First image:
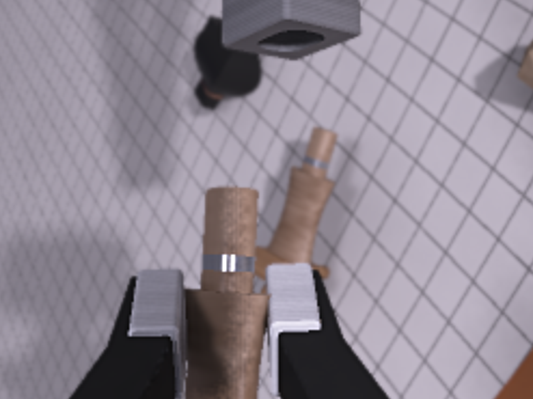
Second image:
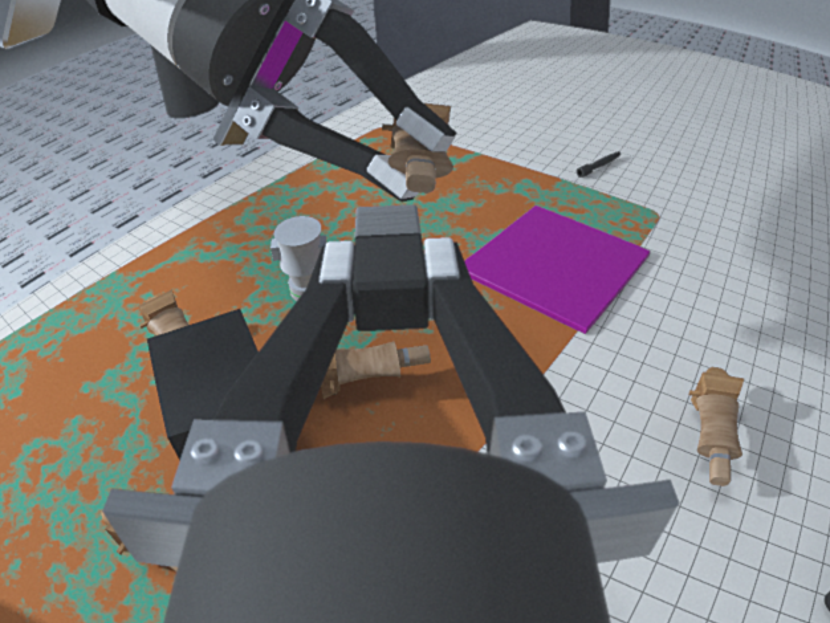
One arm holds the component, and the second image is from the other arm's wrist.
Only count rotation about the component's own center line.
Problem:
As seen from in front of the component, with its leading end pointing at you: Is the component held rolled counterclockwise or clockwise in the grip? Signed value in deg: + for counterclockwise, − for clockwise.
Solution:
+26
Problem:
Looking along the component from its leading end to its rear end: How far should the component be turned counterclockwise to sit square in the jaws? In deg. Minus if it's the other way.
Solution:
-26
